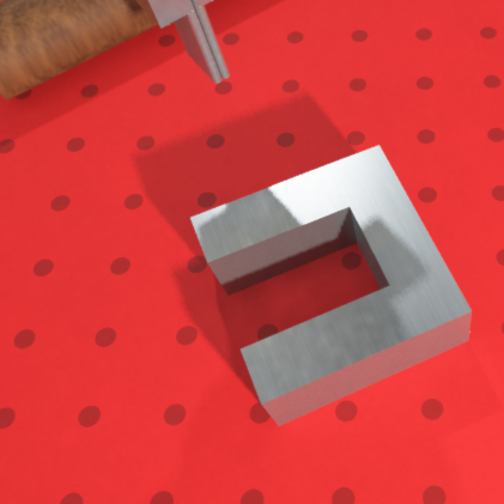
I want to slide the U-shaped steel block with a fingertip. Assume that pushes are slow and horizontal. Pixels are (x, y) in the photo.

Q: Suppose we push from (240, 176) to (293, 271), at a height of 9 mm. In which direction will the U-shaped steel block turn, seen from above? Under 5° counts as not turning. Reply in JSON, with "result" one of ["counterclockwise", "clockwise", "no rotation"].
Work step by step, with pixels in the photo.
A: In the photo, it goes mostly down.
The center of mass is at (344, 274). Projected to the push's height, it's at (346, 281).
The push's line passes left of the center of mass.
Pushing down, left of the center of mass, turns it counterclockwise.
Answer: {"result": "counterclockwise"}
